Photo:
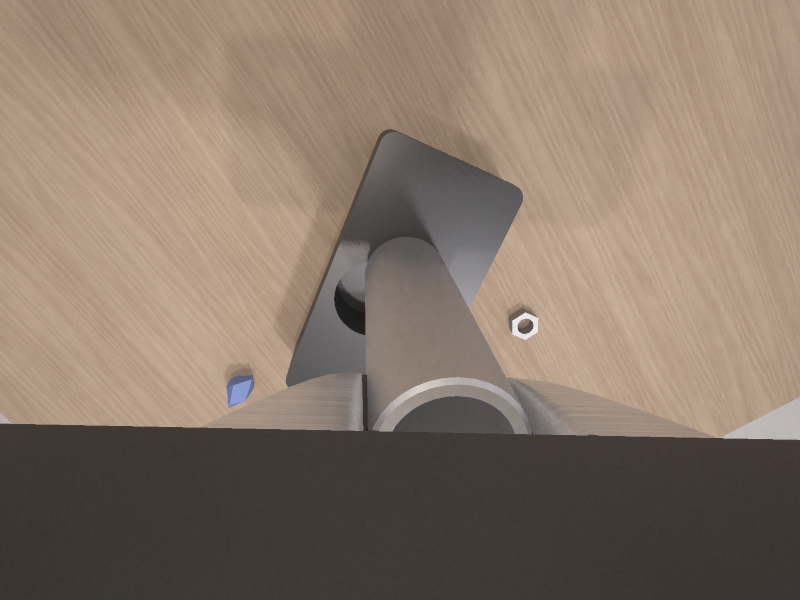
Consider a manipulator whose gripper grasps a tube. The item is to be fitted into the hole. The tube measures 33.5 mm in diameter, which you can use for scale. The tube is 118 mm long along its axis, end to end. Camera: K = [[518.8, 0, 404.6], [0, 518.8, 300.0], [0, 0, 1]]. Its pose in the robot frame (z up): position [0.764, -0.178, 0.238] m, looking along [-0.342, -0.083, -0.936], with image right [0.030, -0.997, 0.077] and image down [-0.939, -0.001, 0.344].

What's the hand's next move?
Move the tube 14.4 mm left and 9.2 mm away from the camera. Then slide it straight in.

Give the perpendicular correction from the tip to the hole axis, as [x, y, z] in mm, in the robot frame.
[-11.5, 12.7, 0.0]

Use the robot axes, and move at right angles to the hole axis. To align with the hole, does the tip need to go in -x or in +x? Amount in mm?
-x, 11.5 mm

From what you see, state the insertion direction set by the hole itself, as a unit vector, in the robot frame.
[0.00, 0.00, -1.00]

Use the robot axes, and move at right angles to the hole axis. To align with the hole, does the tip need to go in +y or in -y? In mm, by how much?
+y, 12.7 mm

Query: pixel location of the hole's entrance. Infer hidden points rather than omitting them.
(374, 299)

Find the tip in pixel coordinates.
(405, 276)

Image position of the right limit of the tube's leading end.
(445, 270)

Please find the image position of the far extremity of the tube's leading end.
(410, 313)

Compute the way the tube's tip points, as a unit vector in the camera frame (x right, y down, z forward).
[-0.08, -0.34, 0.94]

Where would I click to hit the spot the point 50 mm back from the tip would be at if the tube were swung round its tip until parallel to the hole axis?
(417, 323)

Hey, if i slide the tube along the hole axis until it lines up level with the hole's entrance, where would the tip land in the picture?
(404, 273)
